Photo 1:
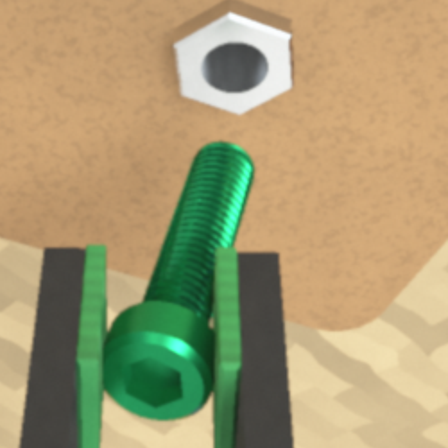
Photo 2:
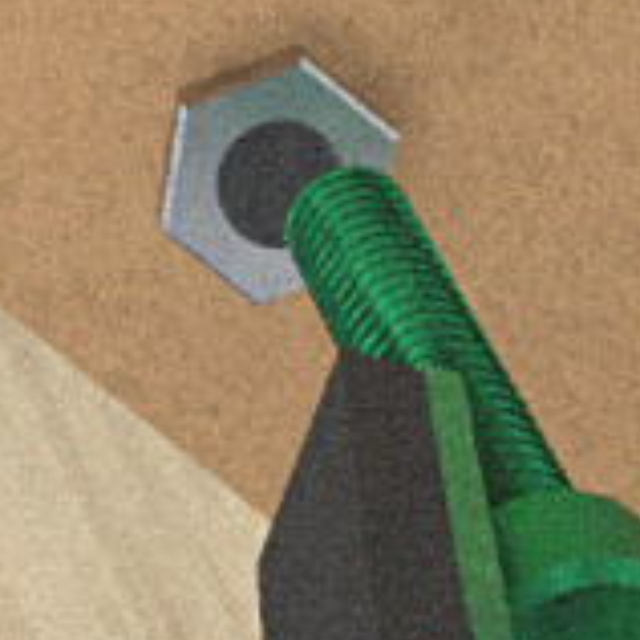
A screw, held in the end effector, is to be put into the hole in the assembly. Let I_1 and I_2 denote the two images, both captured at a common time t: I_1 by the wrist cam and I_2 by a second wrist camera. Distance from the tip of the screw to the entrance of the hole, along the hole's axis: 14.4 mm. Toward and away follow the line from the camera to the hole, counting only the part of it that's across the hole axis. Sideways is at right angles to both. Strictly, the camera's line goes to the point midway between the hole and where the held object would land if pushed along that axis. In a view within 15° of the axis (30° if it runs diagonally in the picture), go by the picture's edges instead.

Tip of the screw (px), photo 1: (224, 166)
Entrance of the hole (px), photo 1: (234, 68)
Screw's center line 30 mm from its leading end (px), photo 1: (172, 323)
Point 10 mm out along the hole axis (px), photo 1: (235, 124)
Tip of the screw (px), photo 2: (346, 220)
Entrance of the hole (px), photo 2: (281, 184)
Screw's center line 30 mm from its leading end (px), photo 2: (516, 546)
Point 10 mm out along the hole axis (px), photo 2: (302, 235)
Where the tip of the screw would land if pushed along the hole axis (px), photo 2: (312, 149)
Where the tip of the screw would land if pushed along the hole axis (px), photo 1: (223, 84)

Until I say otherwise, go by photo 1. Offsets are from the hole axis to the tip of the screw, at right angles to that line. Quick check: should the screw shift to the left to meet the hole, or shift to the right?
It should shift to the right.

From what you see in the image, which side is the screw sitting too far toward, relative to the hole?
The left

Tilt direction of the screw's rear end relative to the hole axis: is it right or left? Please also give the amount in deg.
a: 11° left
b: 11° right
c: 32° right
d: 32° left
a

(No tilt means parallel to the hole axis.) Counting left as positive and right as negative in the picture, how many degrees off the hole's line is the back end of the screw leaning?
11°

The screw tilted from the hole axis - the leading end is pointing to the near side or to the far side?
Far side

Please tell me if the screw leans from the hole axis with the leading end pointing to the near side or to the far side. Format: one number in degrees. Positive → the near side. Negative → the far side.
-12

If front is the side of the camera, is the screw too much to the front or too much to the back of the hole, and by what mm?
Too much to the back, 2.7 mm.
